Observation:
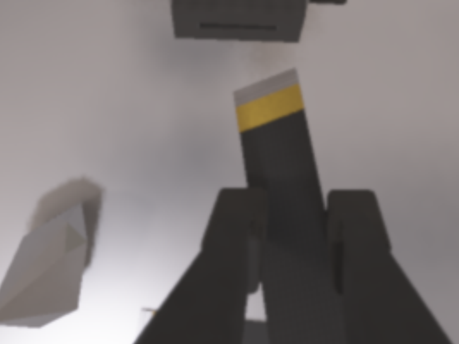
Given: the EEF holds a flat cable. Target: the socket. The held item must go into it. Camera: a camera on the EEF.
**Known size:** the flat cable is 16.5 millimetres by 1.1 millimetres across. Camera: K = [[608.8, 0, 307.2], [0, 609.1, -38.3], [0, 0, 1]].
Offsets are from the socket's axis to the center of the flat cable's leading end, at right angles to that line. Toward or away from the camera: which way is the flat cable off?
Away from the camera
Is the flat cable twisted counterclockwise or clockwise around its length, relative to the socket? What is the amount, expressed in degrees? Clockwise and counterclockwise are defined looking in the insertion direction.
Counterclockwise, 32 degrees
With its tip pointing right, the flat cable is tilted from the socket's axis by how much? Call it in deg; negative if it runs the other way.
-10
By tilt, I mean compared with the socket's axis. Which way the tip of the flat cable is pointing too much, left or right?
It points too much to the left.
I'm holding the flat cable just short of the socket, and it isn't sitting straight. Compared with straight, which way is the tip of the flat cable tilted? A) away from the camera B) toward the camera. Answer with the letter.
A
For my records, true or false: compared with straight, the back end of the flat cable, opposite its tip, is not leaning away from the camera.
True
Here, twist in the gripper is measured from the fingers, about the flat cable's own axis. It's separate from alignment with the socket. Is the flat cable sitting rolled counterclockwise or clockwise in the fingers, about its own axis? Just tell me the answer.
Counterclockwise
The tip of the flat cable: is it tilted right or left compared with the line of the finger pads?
Left
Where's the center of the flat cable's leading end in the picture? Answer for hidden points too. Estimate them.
(264, 80)
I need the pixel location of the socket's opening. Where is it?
(238, 27)
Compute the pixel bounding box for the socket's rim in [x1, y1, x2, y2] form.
[199, 23, 277, 31]
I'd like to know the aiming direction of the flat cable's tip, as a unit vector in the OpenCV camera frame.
[-0.20, -0.80, 0.56]
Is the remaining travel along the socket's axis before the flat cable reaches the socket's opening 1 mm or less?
No
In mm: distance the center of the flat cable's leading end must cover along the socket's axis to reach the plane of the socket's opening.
9.3 mm
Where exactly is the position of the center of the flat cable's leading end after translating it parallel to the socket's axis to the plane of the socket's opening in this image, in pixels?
(265, 43)
